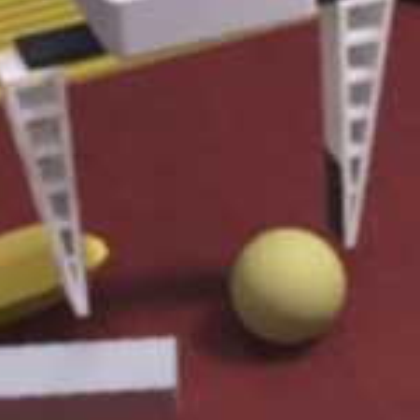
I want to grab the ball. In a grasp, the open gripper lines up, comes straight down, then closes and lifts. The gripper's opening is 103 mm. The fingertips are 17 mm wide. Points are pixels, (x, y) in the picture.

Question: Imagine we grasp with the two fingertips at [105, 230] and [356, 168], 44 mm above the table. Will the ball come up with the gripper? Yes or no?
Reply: No
